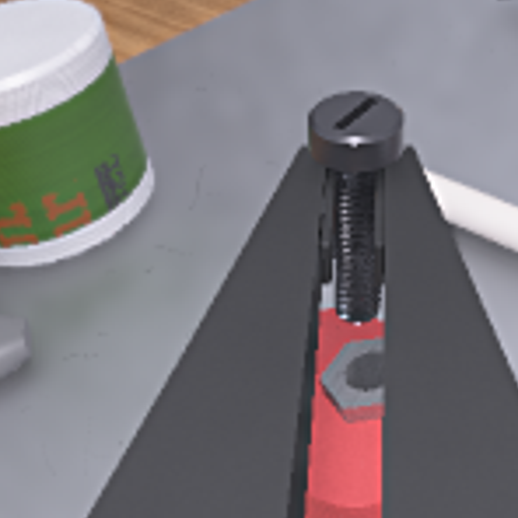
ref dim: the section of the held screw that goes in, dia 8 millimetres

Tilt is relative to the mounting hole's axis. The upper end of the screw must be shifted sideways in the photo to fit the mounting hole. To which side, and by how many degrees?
Left, 10°
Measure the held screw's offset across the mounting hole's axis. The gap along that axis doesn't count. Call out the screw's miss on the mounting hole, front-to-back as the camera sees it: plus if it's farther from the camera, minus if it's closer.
+10.7 mm
